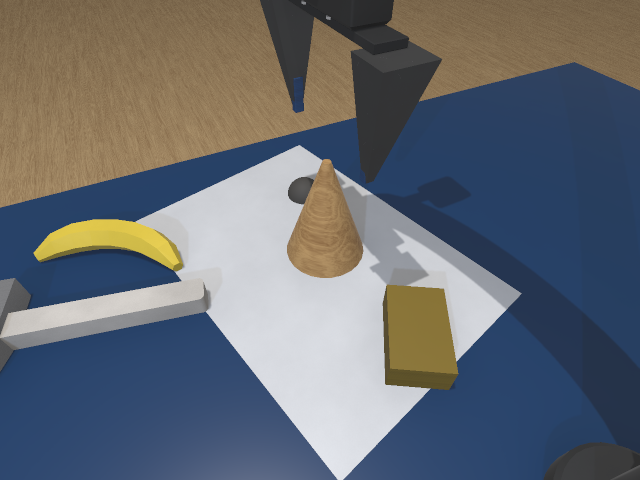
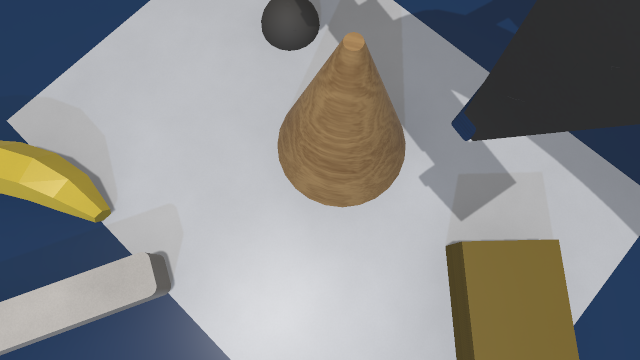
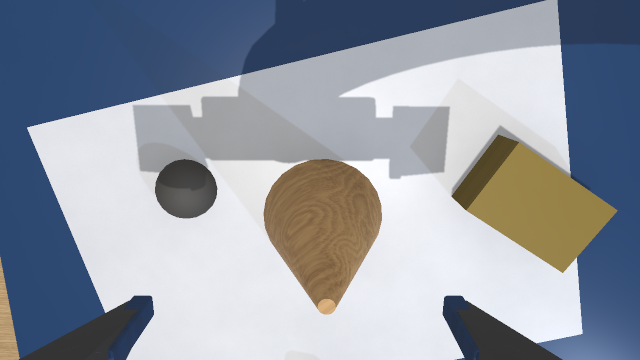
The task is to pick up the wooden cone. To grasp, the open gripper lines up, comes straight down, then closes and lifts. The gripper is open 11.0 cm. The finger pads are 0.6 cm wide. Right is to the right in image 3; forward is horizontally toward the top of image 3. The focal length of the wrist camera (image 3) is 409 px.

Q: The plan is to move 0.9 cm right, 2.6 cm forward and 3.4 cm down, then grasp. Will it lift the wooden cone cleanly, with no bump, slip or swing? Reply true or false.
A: false
